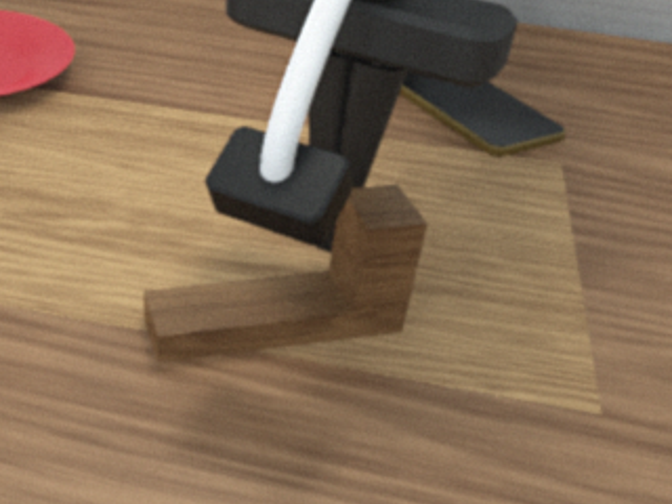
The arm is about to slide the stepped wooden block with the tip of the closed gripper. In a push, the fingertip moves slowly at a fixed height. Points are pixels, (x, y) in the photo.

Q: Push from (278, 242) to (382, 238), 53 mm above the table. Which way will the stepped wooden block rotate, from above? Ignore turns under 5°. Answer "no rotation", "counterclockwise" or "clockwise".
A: no rotation
